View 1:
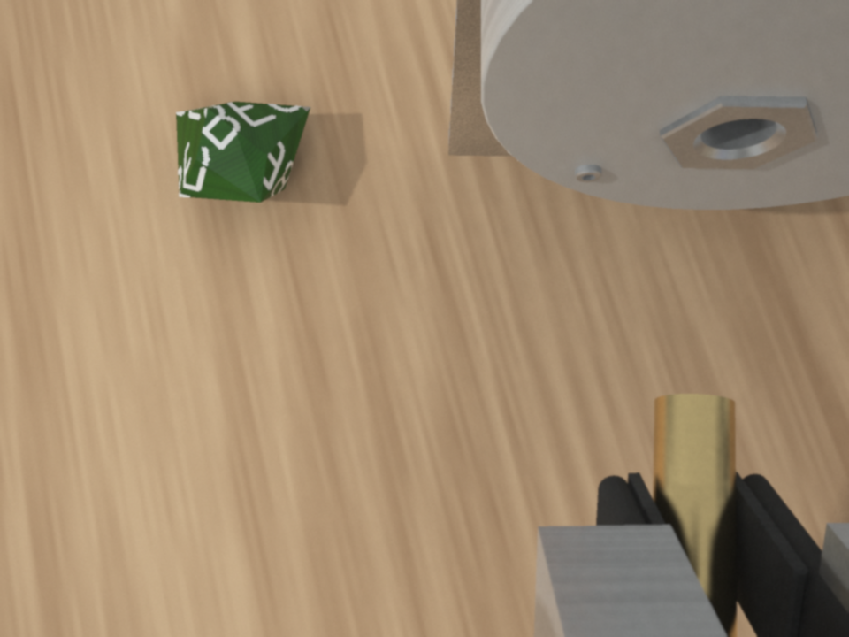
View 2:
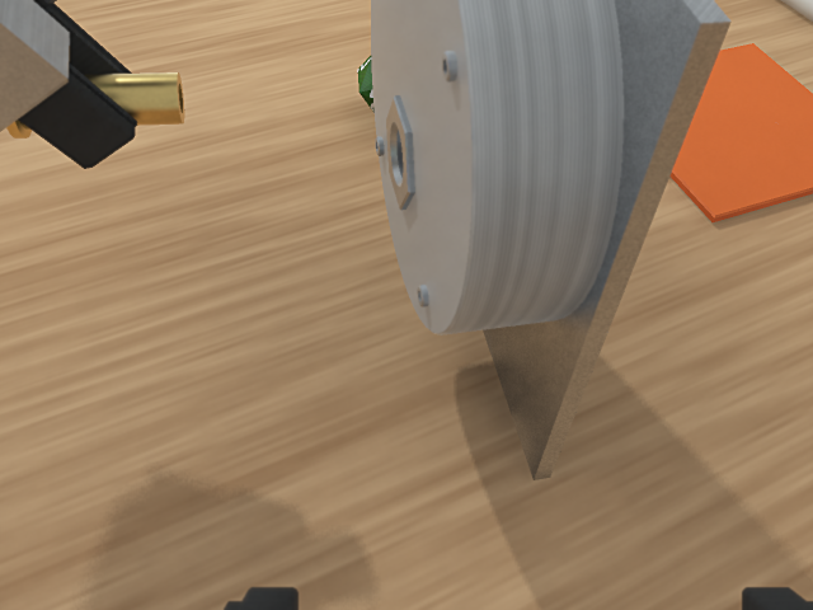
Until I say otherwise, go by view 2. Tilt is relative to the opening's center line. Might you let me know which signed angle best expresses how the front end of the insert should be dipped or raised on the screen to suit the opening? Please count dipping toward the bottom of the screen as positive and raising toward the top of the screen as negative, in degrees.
-3°
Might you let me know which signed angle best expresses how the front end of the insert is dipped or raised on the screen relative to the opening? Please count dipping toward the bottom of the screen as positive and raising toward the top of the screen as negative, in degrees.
+3°
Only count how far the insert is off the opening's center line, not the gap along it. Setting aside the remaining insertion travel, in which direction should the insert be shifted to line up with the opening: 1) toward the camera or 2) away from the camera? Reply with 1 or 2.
1
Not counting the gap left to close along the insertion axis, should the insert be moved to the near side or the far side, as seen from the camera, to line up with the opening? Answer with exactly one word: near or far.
near
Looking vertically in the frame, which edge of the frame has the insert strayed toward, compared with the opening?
The top edge
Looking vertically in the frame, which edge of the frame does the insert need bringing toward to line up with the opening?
The bottom edge
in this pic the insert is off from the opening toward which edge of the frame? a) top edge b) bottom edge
a
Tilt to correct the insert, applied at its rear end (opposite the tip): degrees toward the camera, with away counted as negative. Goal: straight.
3°
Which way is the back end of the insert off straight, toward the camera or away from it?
Away from the camera, by 3°.
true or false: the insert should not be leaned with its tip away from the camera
false
